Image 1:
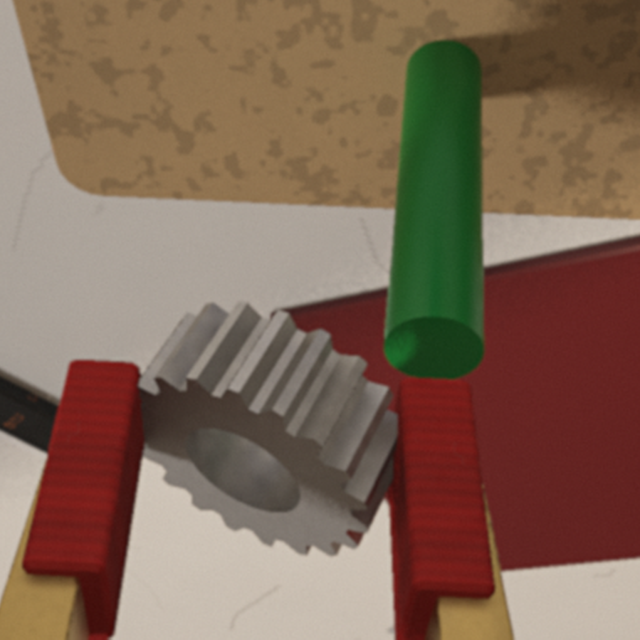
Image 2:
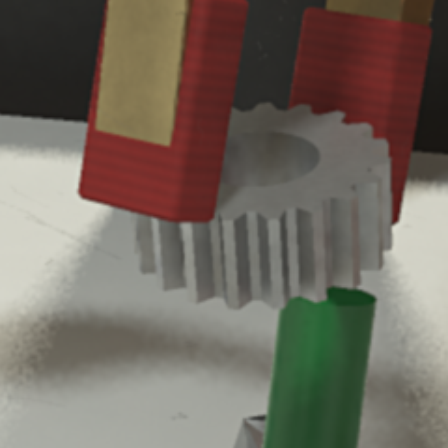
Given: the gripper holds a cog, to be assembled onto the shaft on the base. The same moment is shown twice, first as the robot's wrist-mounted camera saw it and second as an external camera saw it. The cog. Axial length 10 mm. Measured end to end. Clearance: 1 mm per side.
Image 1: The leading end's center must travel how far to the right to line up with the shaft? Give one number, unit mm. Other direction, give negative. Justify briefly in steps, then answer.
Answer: Leading end at (287, 394), shaft at (433, 349)
Gap along the axis ≈ 7.1 mm
Pushed straight on, it lands at (295, 340)
Its miss has a component of 138.0 px to the left
Scale that way ≈ 9.63 px/mm
Offset = 138.0 / 9.63 = 14.3 mm
Answer: 14.3

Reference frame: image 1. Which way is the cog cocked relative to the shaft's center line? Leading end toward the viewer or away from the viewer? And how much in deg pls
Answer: Toward, 3°

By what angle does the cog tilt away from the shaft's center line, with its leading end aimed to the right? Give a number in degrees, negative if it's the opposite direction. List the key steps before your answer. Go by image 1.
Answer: Leading end at (287, 394)
10 mm back along its center line: (240, 474)
If it were straight, that would be at (273, 480)
The difference has a component of 34.3 px to the left
At about 10.61 px/mm, that's 34.3 / 10.61 = 3.2 mm
Its rear end leans asin(3.2 / 10) = 19° that way, so its leading end points to the right
Answer: 19

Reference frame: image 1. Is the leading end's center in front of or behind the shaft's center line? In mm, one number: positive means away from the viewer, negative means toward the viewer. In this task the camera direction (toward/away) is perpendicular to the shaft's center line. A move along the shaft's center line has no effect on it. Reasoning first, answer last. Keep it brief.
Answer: Image 1: leading end at (287, 394), shaft at (433, 349)
Image 2: leading end at (263, 244), shaft at (329, 293)
Let g be the gap along the axis, d the offset away from image 1's camera, and s the offset to the right in image 1
s ≈ -14.3 mm
In image 1 it looks 5.2 mm out along the axis: 0.76 g + 0.64 d + 0.06 s = 5.2
In image 2 it looks 4.1 mm out along the axis: 0.97 g - 0.13 d + 0.19 s = 4.1
Solving: g = 7.2 mm, d = 1.0 mm
Answer: 1.0
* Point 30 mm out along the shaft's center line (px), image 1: (423, 627)
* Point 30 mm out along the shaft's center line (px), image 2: (363, 16)
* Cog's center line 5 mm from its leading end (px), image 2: (260, 200)
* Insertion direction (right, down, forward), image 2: [-0.10, 0.98, 0.20]
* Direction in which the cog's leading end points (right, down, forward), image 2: [0.08, 0.88, 0.46]
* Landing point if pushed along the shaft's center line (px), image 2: (255, 312)

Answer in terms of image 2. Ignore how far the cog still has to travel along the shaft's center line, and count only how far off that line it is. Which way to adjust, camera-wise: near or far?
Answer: Far.
